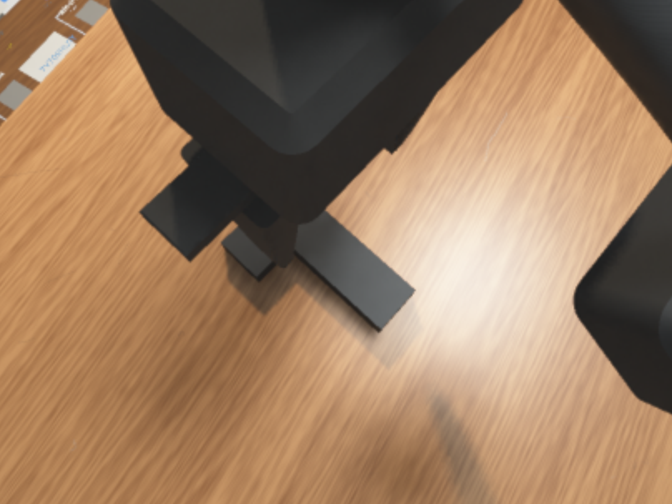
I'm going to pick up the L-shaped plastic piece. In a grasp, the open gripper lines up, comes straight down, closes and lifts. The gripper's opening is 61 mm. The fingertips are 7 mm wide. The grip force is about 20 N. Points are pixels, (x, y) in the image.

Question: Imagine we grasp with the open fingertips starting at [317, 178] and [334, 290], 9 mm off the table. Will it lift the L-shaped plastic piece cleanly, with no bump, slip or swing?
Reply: No
